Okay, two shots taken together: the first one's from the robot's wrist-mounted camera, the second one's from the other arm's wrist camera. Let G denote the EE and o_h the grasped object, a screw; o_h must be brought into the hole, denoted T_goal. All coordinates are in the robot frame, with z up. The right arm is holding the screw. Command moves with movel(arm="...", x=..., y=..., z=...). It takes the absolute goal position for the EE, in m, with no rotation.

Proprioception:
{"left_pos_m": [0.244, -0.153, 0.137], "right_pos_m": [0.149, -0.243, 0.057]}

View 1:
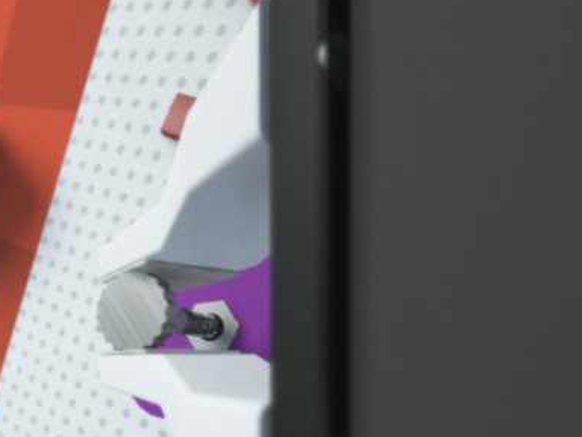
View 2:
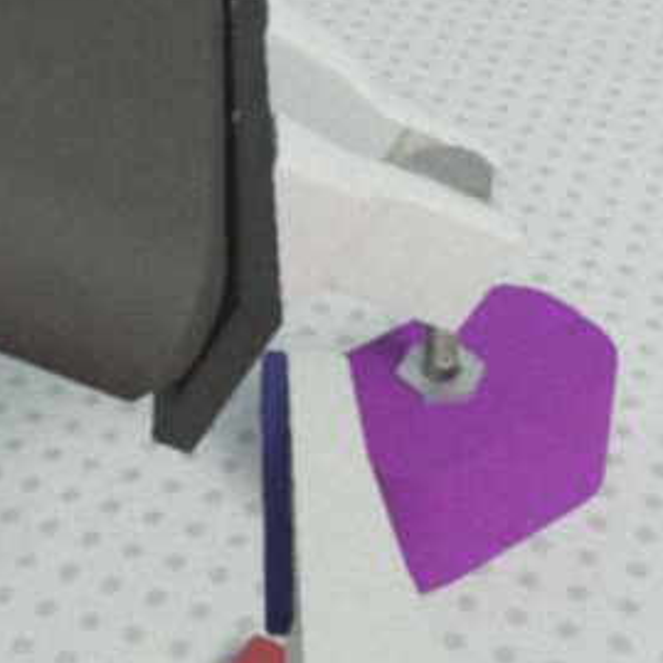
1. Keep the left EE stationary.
movel(arm="left", x=0.244, y=-0.153, z=0.137)
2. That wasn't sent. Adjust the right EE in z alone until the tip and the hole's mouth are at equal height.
movel(arm="right", x=0.149, y=-0.243, z=0.055)
